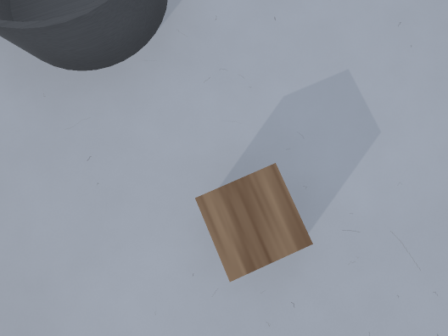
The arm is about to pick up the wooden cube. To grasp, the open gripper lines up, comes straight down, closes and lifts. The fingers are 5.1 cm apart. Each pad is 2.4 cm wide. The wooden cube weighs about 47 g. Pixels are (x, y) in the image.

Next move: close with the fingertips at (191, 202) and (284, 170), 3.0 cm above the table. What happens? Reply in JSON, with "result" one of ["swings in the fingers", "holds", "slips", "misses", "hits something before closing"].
{"result": "holds"}
